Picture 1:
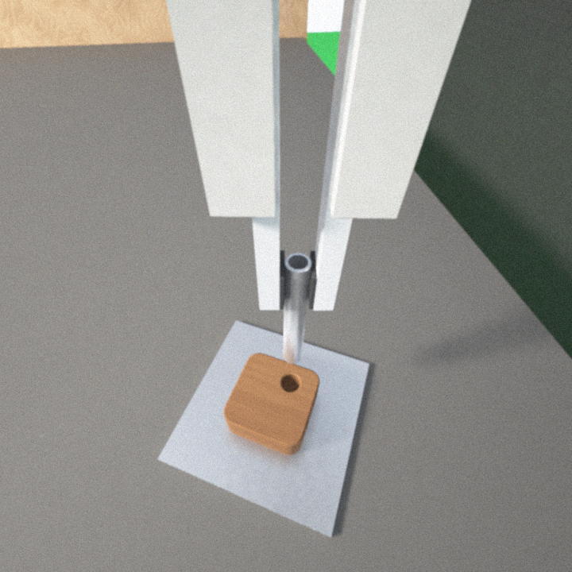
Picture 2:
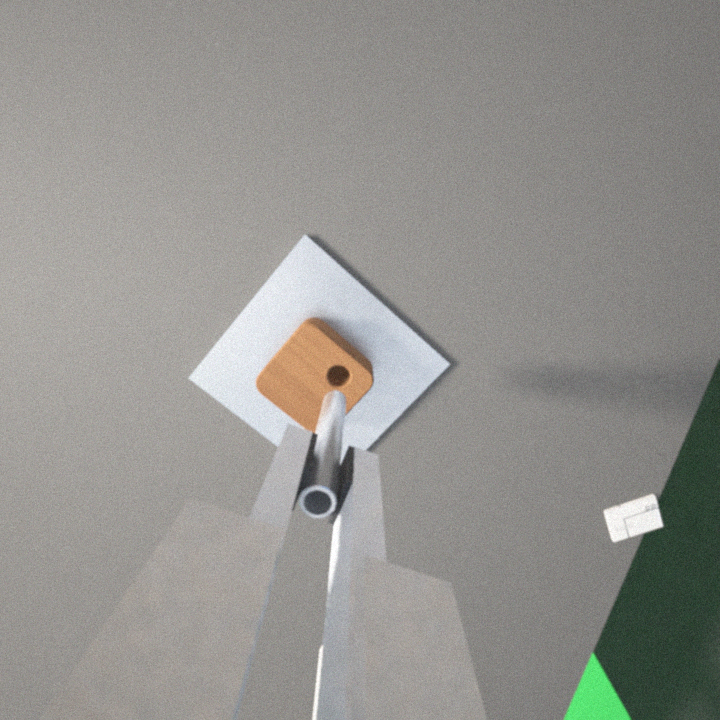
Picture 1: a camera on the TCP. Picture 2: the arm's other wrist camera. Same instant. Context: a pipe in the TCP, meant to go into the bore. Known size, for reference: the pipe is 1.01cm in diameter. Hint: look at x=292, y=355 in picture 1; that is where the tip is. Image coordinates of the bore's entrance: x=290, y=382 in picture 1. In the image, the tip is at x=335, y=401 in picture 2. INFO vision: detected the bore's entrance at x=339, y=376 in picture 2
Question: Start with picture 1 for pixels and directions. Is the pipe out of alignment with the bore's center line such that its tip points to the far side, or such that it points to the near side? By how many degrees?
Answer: 0 degrees
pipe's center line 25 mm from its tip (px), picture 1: x=294, y=330
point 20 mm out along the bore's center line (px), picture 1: x=291, y=368
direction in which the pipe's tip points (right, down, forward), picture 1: [-0.02, 0.64, 0.76]
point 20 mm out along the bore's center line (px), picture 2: x=336, y=389
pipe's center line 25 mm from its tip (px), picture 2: x=330, y=425
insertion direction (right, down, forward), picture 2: [0.00, -0.26, 0.96]
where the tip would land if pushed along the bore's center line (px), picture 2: x=339, y=376
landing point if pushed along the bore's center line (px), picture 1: x=291, y=382
